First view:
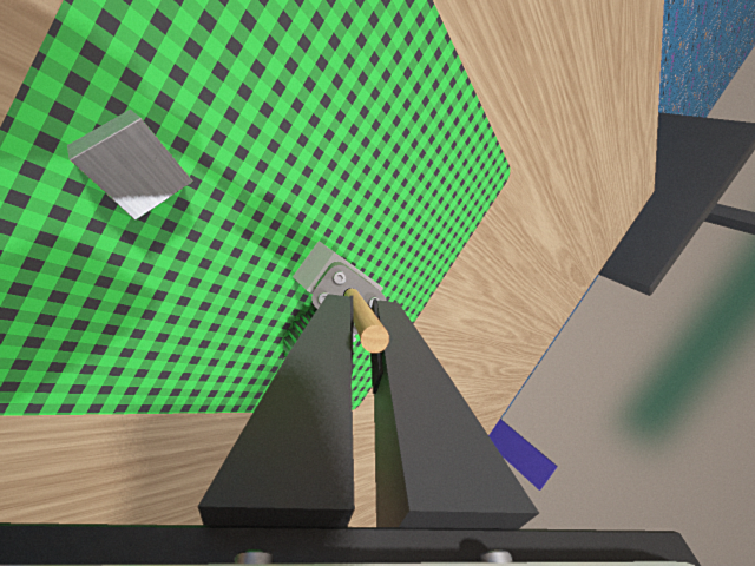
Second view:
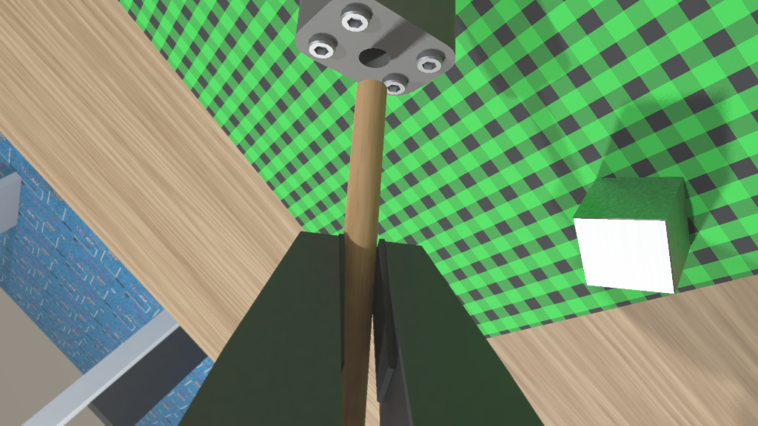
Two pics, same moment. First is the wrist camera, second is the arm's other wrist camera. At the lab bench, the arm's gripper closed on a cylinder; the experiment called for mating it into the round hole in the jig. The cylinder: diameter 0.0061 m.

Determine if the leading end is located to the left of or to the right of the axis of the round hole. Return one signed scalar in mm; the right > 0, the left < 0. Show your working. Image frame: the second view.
Leading end at [371, 88], round hole at [374, 58]
Gap along the axis ≈ 6.7 mm
Pushed straight in, it lands at [373, 60]
Its miss has a component of 0.7 px to the left
Scale that way ≈ 4.94 px/mm
Offset = 0.7 / 4.94 = 0.1 mm
Answer: -0.1
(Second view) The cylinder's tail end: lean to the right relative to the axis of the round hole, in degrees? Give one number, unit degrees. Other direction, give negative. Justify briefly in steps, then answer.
Leading end at [371, 88]
50 mm back along its center line: [352, 342]
If it were straight, that would be at [356, 343]
The difference has a component of 4.1 px to the left
At about 6.02 px/mm, that's 4.1 / 6.02 = 0.7 mm
Its tail end leans asin(0.7 / 50) = 1° that way, so its leading end points to the right
Answer: -1
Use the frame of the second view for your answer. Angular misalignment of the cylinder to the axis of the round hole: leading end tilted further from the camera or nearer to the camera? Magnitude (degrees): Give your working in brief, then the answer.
If it were straight, the cylinder would be seen about 56° from end-on
It's seen about 56° from end-on
Its tail end leans 56 - 56 = 0°
Answer: 0 degrees
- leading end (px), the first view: [351, 295]
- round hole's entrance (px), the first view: [350, 295]
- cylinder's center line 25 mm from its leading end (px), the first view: [357, 306]
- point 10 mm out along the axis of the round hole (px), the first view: [352, 299]
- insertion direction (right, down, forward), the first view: [-0.13, -0.11, 0.99]
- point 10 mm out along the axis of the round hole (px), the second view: [371, 100]
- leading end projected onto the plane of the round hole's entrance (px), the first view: [350, 293]
